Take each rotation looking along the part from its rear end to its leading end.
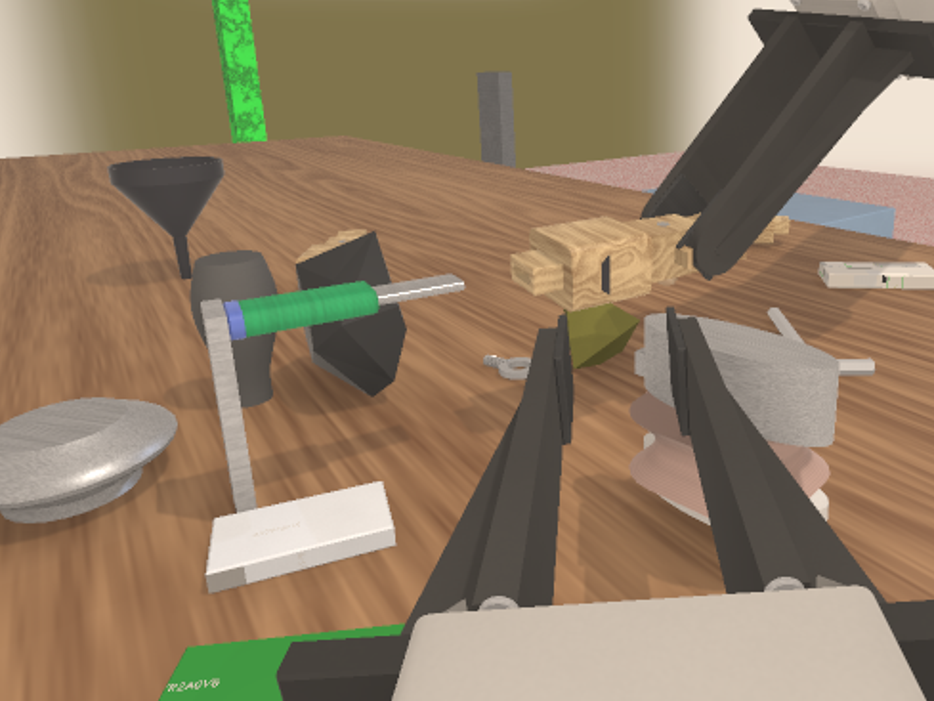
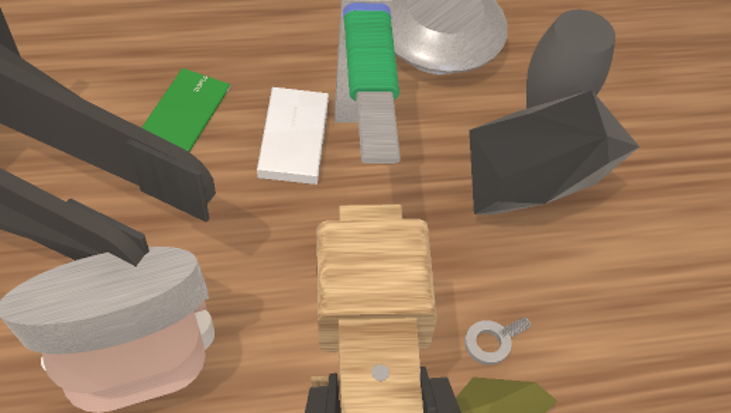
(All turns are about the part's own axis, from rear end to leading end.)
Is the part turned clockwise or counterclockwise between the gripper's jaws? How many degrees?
4.3° clockwise
